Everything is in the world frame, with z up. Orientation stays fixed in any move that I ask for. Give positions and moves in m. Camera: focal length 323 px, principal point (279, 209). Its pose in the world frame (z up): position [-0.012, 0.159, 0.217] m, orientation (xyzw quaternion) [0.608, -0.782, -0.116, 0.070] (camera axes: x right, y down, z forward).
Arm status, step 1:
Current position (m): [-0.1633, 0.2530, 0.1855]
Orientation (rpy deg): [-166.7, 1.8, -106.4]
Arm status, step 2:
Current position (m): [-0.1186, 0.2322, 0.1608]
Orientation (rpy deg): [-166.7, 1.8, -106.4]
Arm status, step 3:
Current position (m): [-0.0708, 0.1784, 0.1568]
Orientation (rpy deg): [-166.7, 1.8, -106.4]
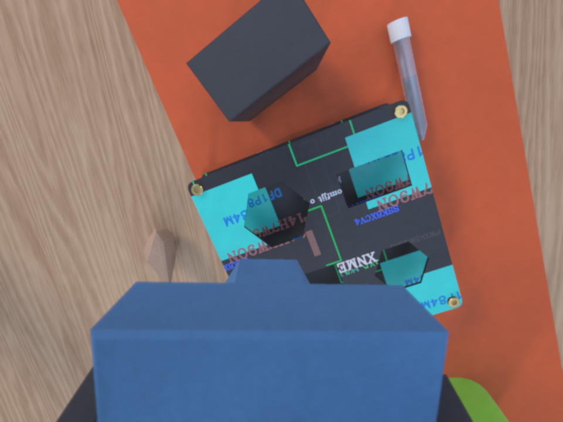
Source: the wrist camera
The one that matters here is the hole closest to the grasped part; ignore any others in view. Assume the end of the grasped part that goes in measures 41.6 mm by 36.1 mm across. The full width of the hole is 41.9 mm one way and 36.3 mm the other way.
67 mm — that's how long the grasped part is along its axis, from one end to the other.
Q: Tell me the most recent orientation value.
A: [-166.7, 1.8, -106.4]
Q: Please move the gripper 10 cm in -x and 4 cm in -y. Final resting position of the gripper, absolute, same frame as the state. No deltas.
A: [-0.1708, 0.1384, 0.1568]
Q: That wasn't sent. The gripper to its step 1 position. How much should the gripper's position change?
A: [-0.0925, 0.0746, 0.0287]
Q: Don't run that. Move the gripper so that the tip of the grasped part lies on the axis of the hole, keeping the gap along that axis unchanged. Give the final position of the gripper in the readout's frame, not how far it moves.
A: [-0.0586, 0.1748, 0.1568]
